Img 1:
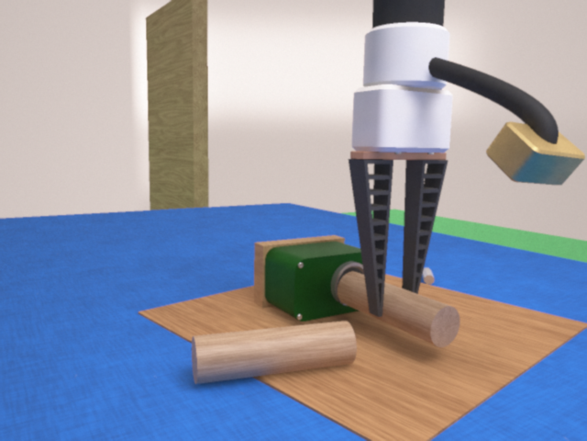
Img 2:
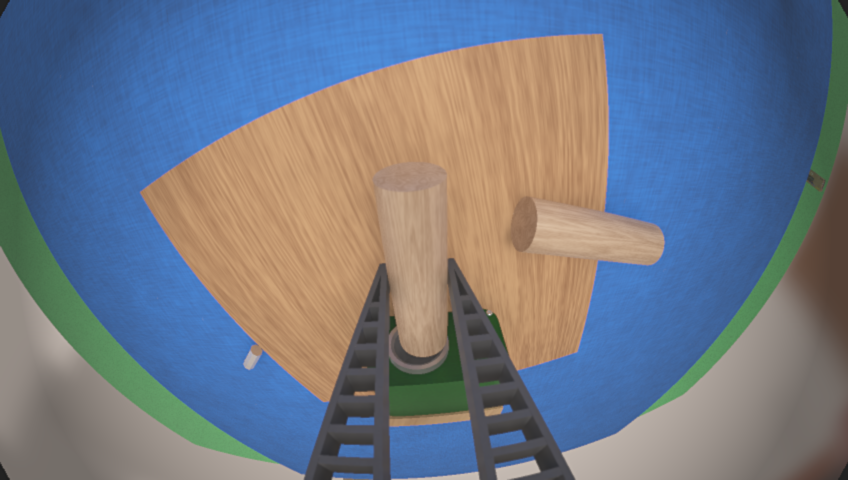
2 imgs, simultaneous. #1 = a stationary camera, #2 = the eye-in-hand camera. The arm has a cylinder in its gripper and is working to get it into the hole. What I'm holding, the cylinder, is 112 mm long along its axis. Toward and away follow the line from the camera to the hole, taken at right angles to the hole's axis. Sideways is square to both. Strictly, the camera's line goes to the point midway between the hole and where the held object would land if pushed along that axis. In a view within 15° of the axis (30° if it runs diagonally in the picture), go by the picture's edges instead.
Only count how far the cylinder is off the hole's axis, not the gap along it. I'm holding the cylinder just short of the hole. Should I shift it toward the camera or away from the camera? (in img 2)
I should shift it toward the camera.
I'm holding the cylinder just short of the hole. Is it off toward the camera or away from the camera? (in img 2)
It's off away from the camera.
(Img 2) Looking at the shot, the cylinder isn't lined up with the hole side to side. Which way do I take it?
Left
